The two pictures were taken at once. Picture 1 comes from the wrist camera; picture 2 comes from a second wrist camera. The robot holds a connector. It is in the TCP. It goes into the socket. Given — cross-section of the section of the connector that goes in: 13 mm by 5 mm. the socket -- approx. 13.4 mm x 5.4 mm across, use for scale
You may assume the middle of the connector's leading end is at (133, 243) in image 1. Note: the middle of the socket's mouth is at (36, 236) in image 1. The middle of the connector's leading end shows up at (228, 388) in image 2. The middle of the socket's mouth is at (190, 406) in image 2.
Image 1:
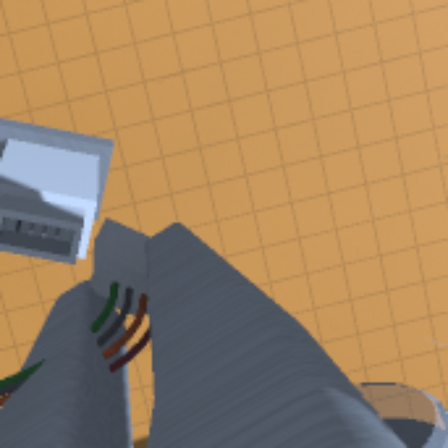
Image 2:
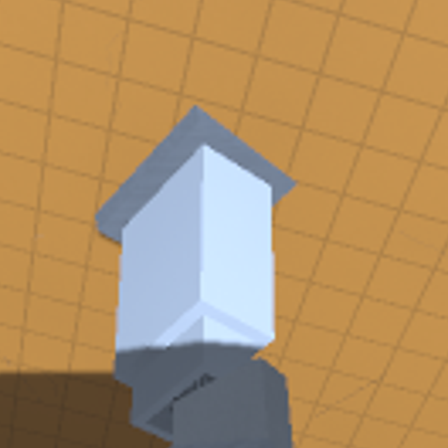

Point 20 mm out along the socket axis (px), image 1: (27, 282)
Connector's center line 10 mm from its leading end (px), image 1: (135, 270)
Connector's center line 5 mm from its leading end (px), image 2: (230, 423)
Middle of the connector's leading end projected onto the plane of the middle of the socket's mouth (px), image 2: (228, 318)
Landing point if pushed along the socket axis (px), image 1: (132, 220)
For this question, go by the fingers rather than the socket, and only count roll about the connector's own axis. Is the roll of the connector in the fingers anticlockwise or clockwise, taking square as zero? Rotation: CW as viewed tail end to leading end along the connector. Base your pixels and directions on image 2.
Anticlockwise
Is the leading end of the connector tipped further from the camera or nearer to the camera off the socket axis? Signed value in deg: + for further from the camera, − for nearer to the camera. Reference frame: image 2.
-2
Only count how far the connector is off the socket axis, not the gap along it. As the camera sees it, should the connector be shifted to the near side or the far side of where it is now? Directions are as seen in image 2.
the far side
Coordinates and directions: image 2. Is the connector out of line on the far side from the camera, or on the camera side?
On the camera side, 17 mm.
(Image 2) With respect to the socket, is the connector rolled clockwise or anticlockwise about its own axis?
Clockwise
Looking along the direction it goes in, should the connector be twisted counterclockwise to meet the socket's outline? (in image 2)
Yes.
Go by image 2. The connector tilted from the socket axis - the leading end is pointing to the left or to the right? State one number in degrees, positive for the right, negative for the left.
-3
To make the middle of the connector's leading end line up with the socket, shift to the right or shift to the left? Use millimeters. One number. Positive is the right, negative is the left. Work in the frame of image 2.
-5
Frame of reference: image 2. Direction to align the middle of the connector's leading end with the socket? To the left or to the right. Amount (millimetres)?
5 mm left
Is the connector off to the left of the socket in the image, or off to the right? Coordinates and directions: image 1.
It's off to the right.
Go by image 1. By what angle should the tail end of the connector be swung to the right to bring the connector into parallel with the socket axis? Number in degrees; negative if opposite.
0
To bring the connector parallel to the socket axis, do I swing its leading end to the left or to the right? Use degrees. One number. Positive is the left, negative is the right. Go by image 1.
0
